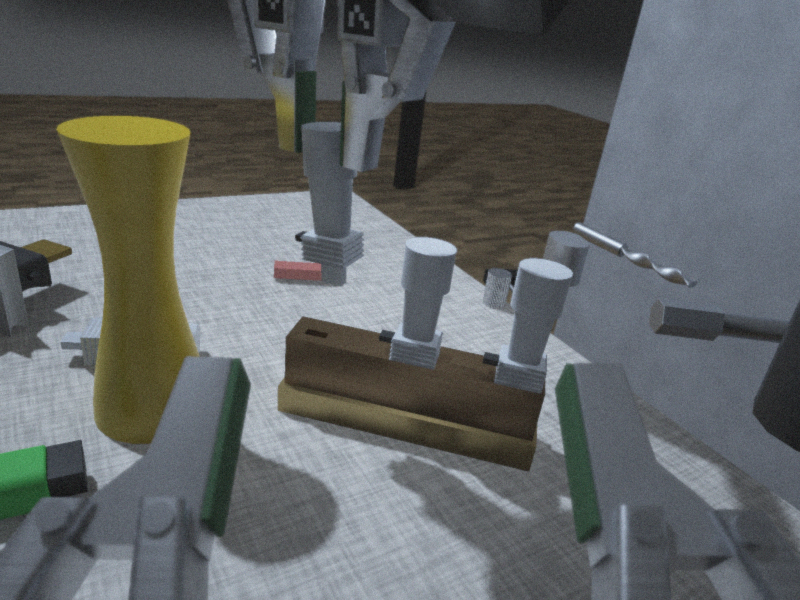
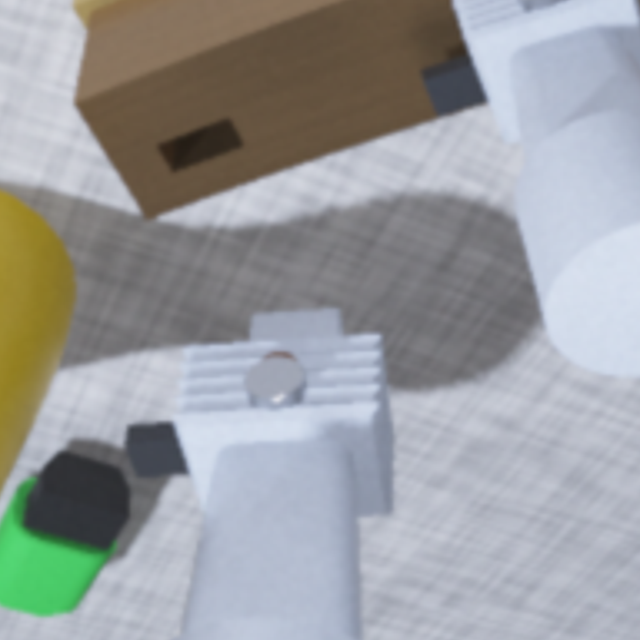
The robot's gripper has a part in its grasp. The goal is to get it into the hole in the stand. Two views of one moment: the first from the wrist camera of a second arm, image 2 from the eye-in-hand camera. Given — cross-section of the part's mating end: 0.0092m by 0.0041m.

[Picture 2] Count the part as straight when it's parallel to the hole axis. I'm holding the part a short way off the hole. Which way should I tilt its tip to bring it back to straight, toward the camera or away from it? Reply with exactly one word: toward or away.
away

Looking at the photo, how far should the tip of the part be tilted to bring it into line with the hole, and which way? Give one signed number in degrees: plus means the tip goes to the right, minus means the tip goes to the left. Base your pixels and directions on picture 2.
-5.1°

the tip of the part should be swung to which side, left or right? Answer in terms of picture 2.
left

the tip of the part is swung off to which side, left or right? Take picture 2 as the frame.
right

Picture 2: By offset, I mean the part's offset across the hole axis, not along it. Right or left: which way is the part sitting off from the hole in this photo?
right

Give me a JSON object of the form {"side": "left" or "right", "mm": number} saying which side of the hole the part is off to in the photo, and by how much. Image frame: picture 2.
{"side": "right", "mm": 10.7}

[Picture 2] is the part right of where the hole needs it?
yes

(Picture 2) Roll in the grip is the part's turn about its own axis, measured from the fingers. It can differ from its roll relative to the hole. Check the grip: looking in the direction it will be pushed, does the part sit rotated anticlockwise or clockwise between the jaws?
It sits rotated anticlockwise between the jaws.

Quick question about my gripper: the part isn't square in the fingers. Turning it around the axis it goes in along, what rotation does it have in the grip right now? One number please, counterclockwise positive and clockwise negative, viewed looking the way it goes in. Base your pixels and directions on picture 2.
9.9°

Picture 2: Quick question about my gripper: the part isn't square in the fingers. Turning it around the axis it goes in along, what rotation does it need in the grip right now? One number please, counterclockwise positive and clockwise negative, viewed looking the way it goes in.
-9.9°

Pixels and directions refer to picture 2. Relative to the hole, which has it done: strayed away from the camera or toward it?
away

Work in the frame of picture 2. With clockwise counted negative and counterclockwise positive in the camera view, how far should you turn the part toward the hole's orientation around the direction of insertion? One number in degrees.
+13.9°

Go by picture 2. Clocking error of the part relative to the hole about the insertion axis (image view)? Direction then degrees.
CW 13.9 deg
